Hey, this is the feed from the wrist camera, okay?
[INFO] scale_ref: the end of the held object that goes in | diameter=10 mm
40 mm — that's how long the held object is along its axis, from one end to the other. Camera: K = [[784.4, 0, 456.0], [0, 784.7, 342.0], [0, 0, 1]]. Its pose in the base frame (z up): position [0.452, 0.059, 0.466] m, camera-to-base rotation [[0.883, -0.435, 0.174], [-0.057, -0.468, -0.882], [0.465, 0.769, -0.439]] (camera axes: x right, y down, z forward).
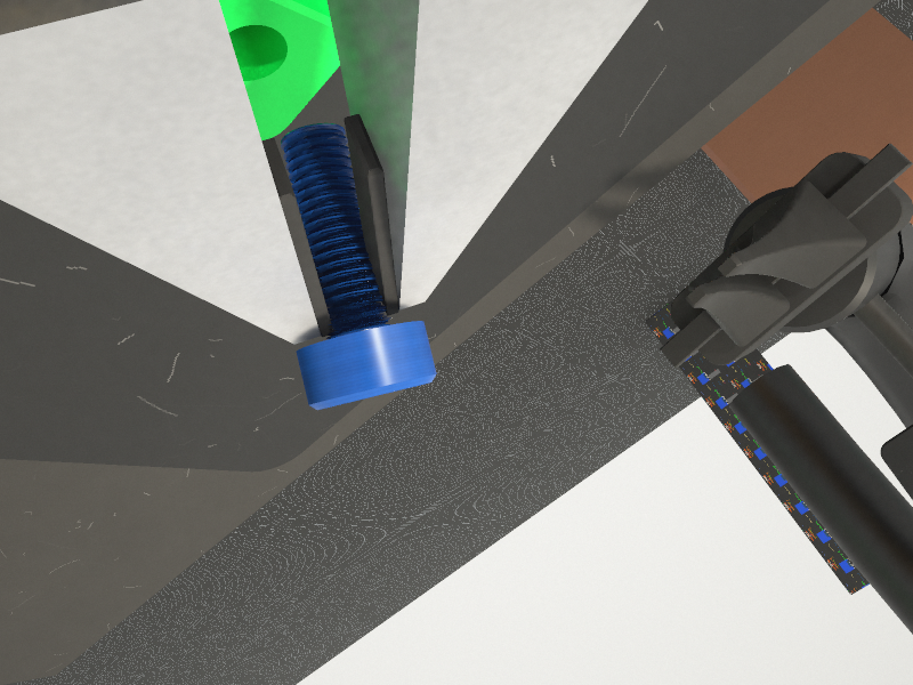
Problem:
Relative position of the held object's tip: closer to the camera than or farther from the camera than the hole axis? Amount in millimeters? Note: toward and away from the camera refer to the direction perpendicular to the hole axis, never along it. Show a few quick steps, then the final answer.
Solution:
Leading end at (312, 135), hole at (251, 53)
Gap along the axis ≈ 17.3 mm
Pushed straight in, it lands at (280, 48)
Its miss has a component of 3.7 px farther from the camera
Scale that way ≈ 4.86 px/mm
Offset = 3.7 / 4.86 = 0.8 mm
Answer: 0.8 mm farther
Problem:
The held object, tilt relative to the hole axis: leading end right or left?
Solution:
Right
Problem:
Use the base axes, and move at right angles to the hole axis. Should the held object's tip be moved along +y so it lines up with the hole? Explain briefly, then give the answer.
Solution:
Move right ≈ -4.4 mm, along [0.99, 0.02, 0.13]
Move farther from the camera ≈ -0.8 mm, along [0.03, -0.99, -0.12]
y: -4.4 × 0.02 + -0.8 × -0.99 = 0.7 mm
Answer: Yes
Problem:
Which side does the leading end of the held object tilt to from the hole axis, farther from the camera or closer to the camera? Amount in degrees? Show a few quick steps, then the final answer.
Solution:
If it were straight, the held object would be seen about 52° from end-on
It's seen about 71° from end-on
Its tail end leans 71 - 52 = 19° farther from the camera, so its leading end points closer to the camera
Answer: 19 degrees closer
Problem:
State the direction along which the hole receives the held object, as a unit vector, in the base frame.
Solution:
[0.13, 0.12, -0.98]
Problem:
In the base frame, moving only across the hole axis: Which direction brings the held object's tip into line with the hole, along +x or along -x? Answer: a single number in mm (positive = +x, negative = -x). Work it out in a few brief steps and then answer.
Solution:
Move right ≈ -4.4 mm, along [0.99, 0.02, 0.13]
Move farther from the camera ≈ -0.8 mm, along [0.03, -0.99, -0.12]
x: -4.4 × 0.99 + -0.8 × 0.03 = -4.4 mm
Answer: -4.4
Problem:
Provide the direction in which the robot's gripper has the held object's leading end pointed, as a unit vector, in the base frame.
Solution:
[0.22, 0.43, -0.88]
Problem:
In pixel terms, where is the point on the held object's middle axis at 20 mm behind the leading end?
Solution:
(343, 266)
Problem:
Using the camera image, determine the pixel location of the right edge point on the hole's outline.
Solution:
(286, 42)
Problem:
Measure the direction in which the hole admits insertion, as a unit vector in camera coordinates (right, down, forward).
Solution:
[-0.35, -0.87, 0.35]
